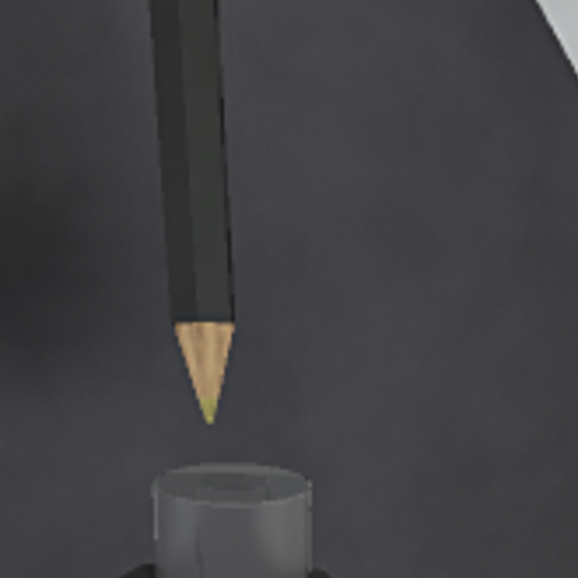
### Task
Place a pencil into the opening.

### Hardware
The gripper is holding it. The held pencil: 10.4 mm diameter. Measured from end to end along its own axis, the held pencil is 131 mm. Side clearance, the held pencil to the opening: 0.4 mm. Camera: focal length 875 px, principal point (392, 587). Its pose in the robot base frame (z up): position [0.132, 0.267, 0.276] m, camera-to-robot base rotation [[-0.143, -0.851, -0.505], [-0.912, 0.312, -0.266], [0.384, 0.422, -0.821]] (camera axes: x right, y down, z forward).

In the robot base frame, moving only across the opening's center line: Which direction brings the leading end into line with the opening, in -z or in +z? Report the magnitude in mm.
+z, 5.0 mm
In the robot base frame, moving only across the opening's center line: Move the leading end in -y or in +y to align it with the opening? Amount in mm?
-y, 2.5 mm
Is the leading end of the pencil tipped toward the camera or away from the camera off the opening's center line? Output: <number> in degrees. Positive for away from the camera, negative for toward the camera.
-10
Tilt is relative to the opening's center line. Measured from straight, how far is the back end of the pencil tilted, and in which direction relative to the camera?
10°, away from the camera
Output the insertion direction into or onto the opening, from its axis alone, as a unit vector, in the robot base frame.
[-0.97, 0.25, 0.07]
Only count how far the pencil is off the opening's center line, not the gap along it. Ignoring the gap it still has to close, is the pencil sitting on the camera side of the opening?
No
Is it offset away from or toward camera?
Away
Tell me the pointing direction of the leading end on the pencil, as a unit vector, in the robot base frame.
[-0.94, 0.23, 0.25]
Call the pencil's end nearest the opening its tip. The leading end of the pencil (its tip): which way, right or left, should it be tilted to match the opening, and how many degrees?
Left, 3°
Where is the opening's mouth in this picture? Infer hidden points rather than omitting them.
(233, 481)
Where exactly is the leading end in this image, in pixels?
(209, 421)
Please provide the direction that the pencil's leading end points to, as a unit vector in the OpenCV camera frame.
[0.02, 0.98, 0.21]
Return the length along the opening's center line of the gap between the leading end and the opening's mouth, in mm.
8.5 mm
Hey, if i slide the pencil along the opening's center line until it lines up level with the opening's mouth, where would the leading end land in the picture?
(210, 474)
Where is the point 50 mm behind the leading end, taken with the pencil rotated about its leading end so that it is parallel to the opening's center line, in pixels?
(203, 54)
